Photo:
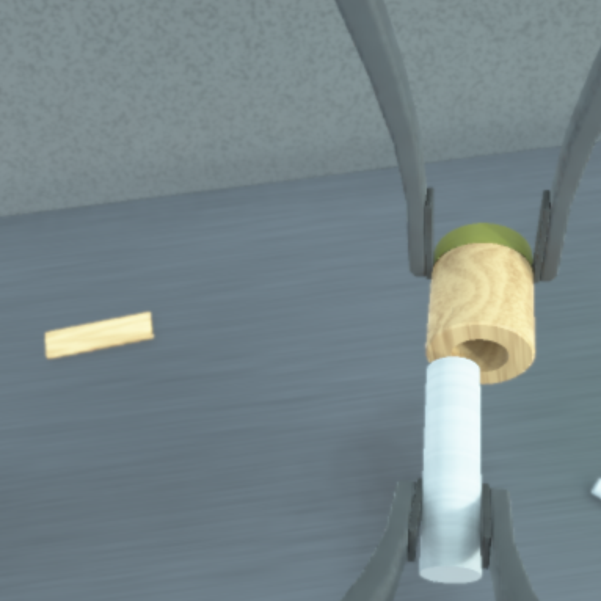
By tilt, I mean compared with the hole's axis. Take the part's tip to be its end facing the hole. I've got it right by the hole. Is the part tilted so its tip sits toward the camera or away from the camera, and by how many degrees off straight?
Tip toward the camera, 2°

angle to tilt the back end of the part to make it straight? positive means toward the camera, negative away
+2°

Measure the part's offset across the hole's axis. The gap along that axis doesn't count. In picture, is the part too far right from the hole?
No

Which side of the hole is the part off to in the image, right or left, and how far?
Left, 4.6 mm

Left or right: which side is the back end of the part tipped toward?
Right

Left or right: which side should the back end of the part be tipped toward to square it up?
Left
